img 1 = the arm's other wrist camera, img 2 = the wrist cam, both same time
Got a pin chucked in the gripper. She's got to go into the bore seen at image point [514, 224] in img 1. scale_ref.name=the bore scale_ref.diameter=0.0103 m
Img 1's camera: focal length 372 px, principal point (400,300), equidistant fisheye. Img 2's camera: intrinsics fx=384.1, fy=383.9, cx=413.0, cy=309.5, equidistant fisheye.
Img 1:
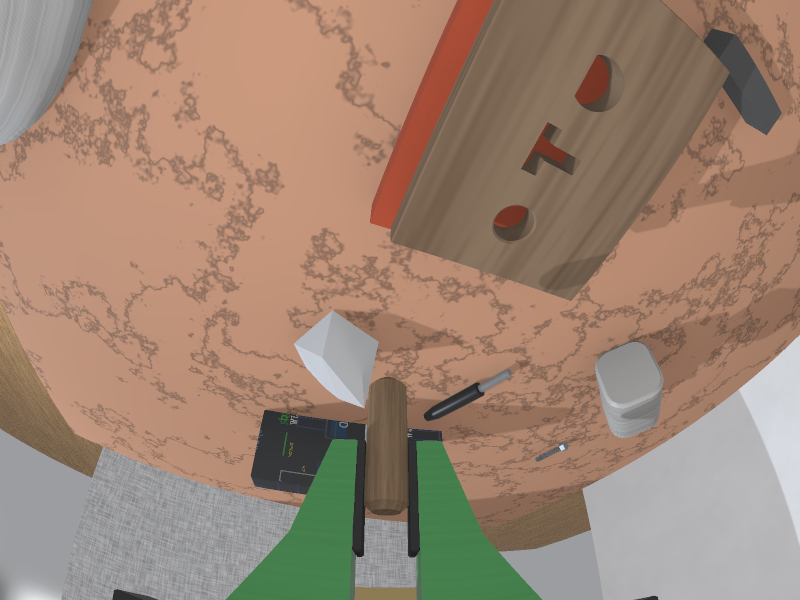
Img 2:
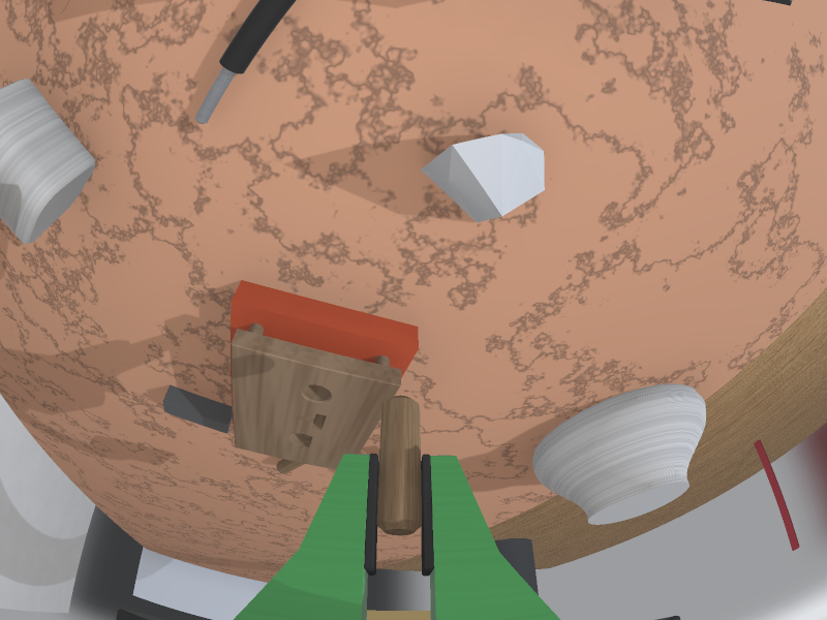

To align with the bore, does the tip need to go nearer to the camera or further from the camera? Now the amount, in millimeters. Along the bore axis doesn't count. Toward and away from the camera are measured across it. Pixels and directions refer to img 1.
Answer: Nearer, 24.4 mm

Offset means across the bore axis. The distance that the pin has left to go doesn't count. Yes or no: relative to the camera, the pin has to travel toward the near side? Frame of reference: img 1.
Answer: Yes

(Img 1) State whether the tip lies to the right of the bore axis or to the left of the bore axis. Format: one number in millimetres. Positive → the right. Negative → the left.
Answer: -36.8

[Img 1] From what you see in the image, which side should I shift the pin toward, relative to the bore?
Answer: The right
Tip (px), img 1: (387,383)
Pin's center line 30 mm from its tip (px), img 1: (386,501)
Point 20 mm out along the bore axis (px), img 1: (538,277)
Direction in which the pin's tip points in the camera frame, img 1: [-0.01, -0.68, 0.73]
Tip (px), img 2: (400,402)
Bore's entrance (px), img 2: (316,394)
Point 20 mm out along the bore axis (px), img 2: (307,444)
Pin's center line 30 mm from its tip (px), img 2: (399,521)
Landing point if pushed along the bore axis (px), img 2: (402,333)
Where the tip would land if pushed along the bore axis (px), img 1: (389,316)

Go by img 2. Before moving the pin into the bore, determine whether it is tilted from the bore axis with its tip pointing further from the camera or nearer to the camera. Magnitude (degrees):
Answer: 0°
